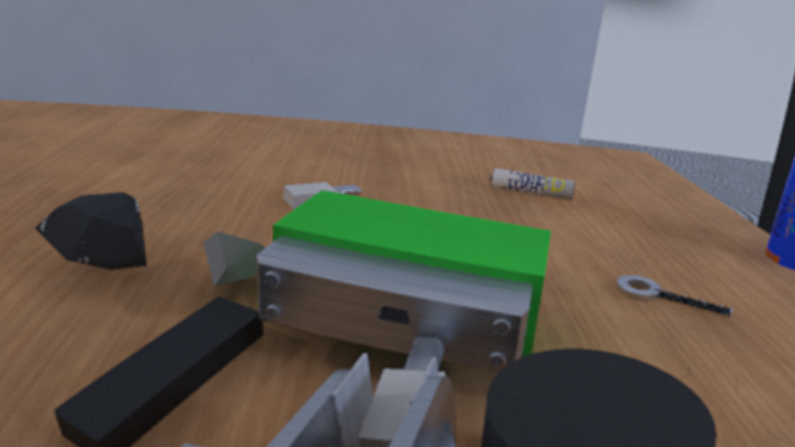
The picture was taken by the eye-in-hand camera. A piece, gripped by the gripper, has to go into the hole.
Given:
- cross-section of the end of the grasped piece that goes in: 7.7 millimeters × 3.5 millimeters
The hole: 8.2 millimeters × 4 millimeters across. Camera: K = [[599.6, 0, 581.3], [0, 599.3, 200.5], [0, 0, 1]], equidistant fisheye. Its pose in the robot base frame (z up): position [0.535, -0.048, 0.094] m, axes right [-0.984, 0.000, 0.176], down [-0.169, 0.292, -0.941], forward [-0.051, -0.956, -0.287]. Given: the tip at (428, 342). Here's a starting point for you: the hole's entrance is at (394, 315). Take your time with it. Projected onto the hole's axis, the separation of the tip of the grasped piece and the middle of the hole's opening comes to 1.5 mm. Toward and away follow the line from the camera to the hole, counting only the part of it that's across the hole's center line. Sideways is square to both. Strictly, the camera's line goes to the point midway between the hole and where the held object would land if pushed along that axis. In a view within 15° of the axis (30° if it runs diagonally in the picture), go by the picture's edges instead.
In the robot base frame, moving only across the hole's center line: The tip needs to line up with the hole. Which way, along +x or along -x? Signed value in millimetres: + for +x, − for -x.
9.2
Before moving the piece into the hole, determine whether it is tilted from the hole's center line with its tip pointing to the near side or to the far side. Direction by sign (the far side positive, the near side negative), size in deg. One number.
-6
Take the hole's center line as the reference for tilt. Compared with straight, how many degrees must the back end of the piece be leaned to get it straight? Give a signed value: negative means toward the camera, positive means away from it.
-6°
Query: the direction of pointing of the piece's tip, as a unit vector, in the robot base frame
[0.03, -0.99, 0.13]
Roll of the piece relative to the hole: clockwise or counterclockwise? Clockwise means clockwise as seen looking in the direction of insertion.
counterclockwise
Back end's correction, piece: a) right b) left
b
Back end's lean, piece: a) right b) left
a
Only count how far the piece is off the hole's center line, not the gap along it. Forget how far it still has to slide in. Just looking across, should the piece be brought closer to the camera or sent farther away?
closer
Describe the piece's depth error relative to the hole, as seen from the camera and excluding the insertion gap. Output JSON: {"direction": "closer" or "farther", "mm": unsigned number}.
{"direction": "farther", "mm": 1.4}
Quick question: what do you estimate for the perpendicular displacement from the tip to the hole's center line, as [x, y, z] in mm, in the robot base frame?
[9.2, 0.0, 4.8]
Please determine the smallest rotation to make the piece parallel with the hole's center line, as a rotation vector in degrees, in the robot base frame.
[7, 0, -2]
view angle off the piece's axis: 40°
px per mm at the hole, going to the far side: 3.5
